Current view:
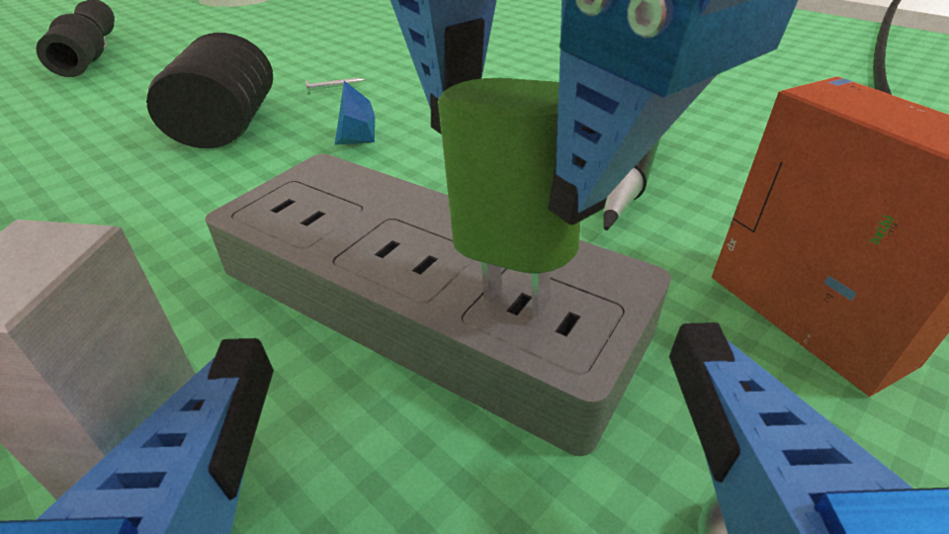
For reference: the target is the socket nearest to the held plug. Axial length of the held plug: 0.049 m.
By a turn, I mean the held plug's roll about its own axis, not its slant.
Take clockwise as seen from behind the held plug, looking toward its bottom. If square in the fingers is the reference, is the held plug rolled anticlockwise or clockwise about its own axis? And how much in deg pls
20 degrees anticlockwise

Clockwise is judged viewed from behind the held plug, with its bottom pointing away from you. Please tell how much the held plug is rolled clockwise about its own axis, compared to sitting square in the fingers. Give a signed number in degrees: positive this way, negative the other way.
-20
